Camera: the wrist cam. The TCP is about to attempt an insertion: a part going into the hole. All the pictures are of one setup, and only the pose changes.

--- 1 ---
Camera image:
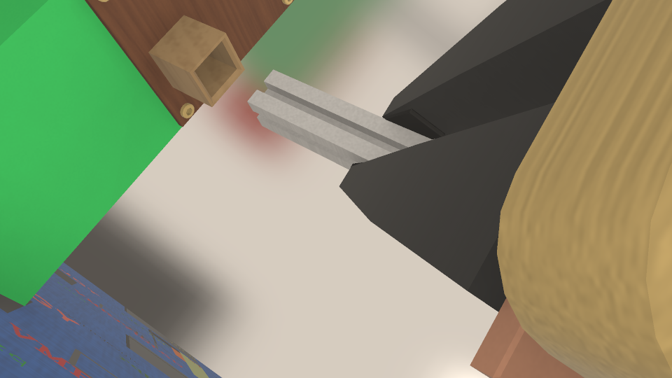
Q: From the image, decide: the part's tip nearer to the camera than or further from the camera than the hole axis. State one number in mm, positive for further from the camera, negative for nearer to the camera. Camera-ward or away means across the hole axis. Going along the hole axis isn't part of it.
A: 1

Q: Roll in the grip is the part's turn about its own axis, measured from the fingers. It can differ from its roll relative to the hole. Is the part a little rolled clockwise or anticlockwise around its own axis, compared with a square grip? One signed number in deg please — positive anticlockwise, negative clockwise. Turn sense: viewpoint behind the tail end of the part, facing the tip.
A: -7
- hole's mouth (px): [218, 70]

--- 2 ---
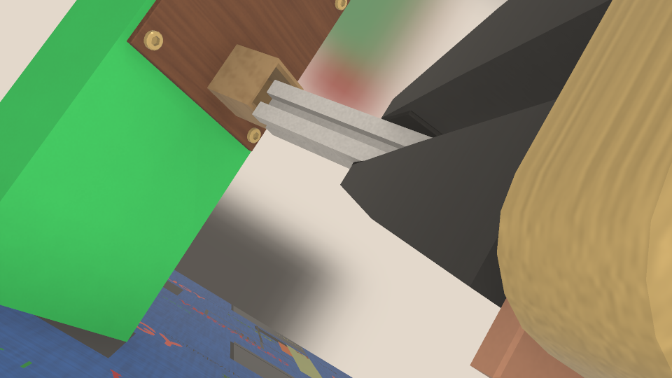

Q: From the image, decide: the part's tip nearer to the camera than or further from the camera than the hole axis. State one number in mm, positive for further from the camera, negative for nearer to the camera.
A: -1

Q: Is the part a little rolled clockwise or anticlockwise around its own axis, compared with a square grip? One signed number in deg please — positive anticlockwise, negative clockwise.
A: 0
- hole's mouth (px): [277, 96]

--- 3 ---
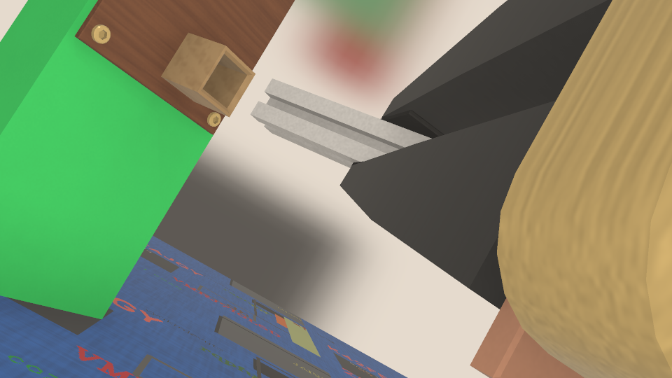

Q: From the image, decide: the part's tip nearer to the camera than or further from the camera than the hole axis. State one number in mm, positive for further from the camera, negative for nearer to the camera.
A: 2

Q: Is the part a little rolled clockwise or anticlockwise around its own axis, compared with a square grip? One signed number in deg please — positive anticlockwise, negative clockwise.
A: 3
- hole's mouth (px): [227, 82]

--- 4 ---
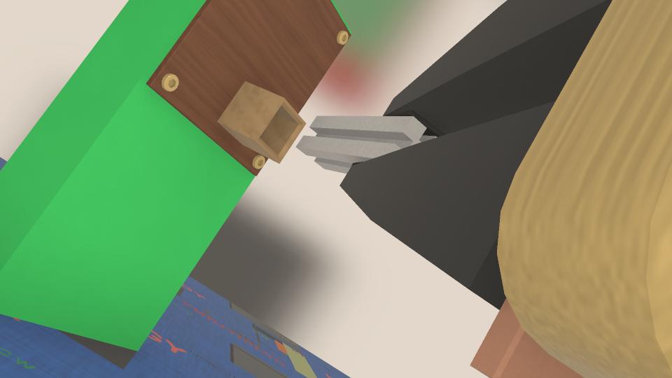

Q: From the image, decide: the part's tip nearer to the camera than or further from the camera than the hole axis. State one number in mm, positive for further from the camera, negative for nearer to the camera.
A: 7

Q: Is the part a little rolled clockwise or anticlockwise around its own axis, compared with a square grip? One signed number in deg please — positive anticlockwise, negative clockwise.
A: -1
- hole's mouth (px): [281, 131]

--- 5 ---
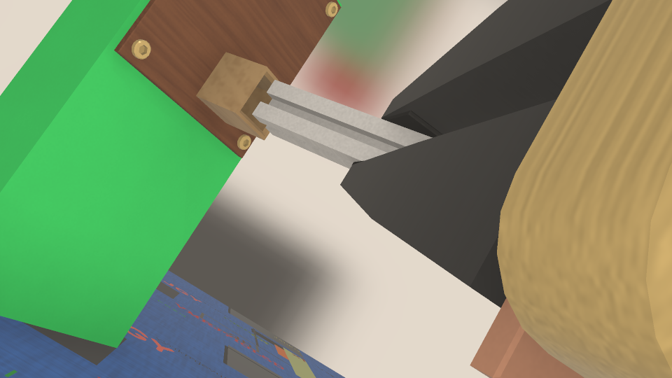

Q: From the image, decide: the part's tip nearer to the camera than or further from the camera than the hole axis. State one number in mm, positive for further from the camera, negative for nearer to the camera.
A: 0

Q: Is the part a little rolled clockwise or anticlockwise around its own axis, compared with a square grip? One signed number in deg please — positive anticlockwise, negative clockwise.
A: 0
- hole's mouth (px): [265, 104]

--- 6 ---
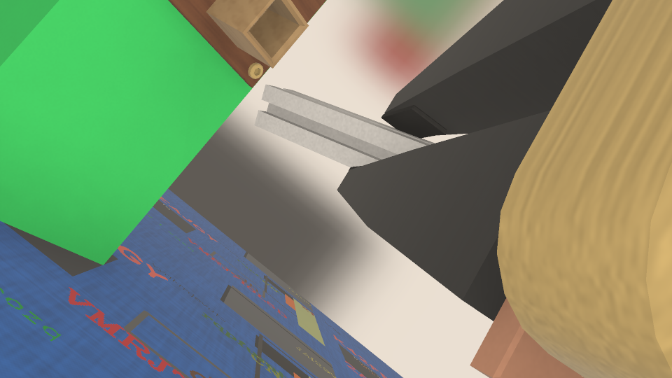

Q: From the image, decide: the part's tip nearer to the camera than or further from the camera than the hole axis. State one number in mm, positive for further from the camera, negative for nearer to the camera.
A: 14

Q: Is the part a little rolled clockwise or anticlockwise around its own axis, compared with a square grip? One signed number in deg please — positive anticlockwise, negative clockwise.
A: 26
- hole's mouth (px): [277, 29]

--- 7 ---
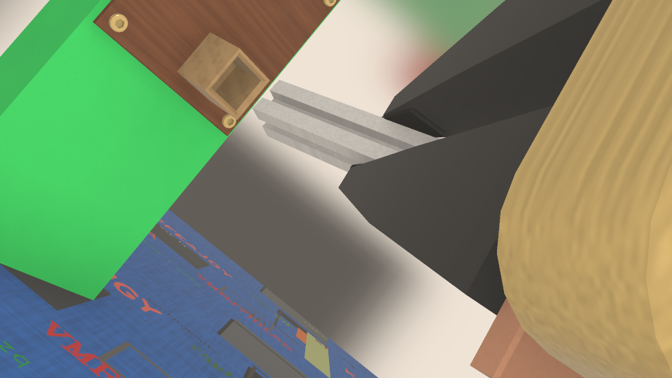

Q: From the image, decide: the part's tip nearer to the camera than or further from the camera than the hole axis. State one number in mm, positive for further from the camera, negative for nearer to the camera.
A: 3

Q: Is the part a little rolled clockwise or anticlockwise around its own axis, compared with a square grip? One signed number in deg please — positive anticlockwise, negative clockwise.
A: -13
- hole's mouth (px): [238, 85]

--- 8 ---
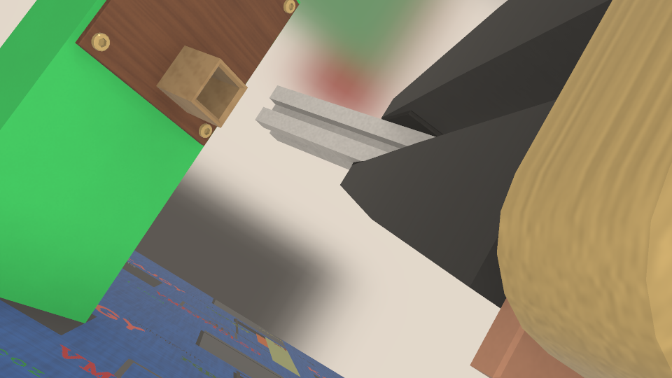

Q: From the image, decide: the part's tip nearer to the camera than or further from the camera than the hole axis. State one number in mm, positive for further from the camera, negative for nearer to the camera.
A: 1

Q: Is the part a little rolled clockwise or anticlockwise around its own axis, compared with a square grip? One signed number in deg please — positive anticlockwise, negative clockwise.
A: 0
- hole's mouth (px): [220, 94]
